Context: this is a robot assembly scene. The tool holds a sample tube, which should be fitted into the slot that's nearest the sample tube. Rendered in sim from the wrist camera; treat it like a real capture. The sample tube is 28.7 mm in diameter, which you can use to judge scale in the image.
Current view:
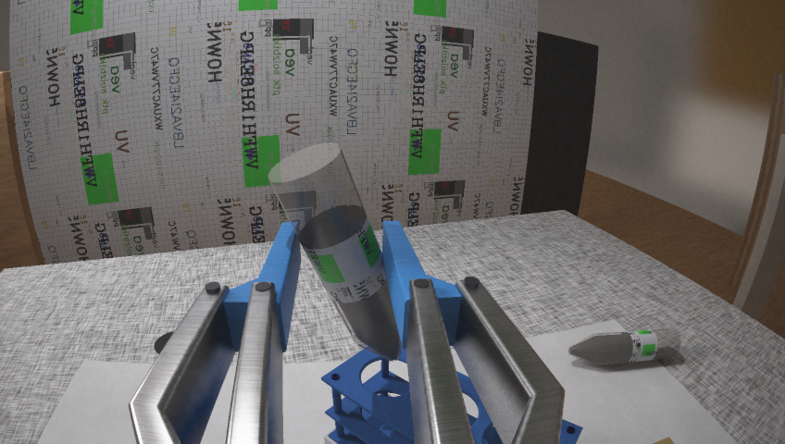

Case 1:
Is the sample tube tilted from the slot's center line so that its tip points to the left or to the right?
Right

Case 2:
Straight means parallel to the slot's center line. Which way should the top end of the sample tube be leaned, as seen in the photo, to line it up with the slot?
Right

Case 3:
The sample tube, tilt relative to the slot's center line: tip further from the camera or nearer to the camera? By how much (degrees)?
12.7° further

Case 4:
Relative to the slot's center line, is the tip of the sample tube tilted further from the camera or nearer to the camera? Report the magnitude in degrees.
12.7° further

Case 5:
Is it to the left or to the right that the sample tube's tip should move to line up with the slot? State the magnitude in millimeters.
2.1 mm left

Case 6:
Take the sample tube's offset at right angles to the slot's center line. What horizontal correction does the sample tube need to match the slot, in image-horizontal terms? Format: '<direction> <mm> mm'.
left 2.1 mm
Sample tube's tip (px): (393, 355)
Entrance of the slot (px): (389, 375)
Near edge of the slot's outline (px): (388, 395)
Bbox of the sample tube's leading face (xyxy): [387, 350, 400, 361]
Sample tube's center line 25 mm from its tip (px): (379, 326)
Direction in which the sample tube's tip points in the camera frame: [0.29, 0.79, 0.54]
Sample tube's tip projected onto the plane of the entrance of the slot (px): (393, 373)
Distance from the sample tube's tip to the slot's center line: 2.7 mm
